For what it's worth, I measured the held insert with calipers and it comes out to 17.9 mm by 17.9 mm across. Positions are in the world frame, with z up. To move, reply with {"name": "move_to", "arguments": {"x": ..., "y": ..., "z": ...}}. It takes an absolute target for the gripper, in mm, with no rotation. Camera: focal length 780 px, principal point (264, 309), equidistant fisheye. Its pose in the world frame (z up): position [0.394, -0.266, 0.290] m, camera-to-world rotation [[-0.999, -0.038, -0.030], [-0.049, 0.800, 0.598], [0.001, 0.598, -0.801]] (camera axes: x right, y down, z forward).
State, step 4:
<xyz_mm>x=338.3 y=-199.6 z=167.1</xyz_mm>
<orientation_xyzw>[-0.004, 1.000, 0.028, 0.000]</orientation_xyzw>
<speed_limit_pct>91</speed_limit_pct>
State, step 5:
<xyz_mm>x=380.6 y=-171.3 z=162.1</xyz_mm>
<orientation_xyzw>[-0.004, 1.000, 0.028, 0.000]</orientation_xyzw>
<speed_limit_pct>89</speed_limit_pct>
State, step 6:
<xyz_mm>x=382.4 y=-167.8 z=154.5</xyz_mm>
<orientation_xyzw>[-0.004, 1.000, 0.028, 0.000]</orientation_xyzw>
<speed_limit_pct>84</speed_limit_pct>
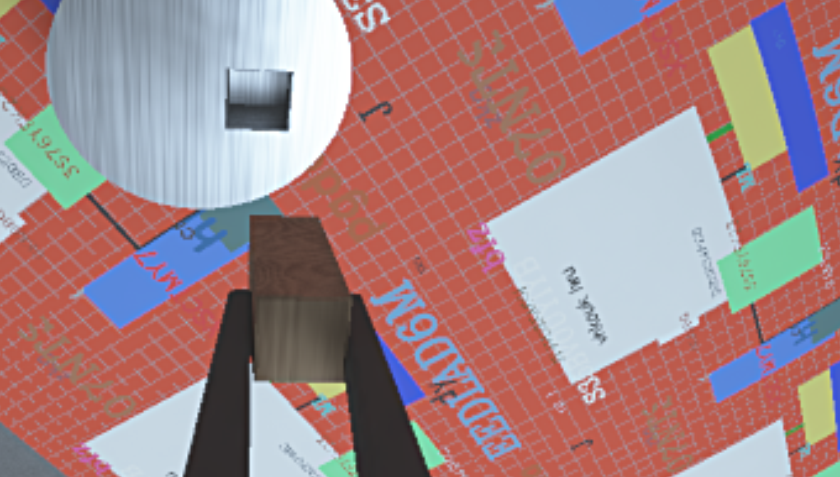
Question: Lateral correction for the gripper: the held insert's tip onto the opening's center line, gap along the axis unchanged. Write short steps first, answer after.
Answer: Now at x=382.4 y=-167.8 z=154.5
Move by x=7.4 y=-15.3 z=0.0
x: 382.4 + 7.4 = 389.8
y: -167.8 - 15.3 = -183.1
z: 154.5 + 0.0 = 154.5
=> {"name": "move_to", "arguments": {"x": 389.8, "y": -183.1, "z": 154.5}}

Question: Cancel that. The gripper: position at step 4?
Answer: x=338.3 y=-199.6 z=167.1
